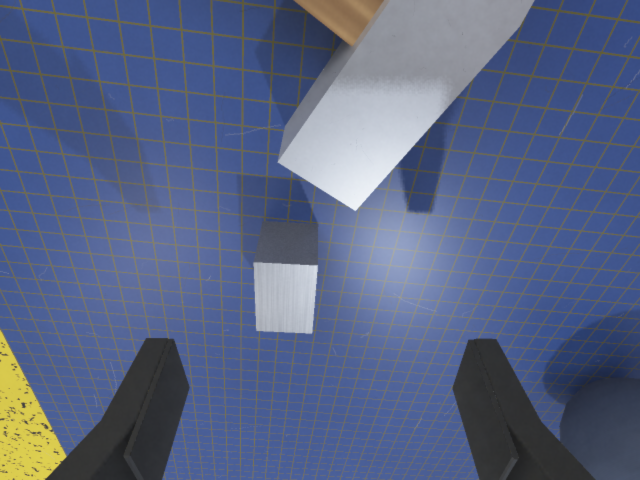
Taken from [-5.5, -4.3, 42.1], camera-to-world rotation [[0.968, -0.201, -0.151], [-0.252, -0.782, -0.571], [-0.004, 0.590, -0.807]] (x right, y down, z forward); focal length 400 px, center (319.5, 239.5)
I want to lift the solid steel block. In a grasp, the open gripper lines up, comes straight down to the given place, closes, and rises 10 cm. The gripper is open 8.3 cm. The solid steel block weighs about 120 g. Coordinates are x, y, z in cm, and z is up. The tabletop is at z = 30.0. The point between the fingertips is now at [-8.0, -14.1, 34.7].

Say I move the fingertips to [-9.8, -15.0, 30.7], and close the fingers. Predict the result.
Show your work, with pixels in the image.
Open fingertips: [180, 301] and [387, 301]
Their height above the table: 0.7 cm
Way in: clear.
The fingers overlap it by 1.7 cm from their tips.
Width at the pads: 2.0 cm
Once gripped, the pads press on it head-on.
Weight: about 120 g
Center of mass: [287, 277], 1.3 cm horizontally from the middle of where it's gripped
The pads can hold that.
Answer: It's held firmly, and lifts cleanly.

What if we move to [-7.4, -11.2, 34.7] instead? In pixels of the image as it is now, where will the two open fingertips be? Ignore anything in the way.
[156, 293] and [478, 294]

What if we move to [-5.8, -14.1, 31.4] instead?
[265, 277] and [498, 278]

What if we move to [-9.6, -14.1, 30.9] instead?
[172, 286] and [389, 287]

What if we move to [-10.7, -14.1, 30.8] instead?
[146, 290] and [359, 291]
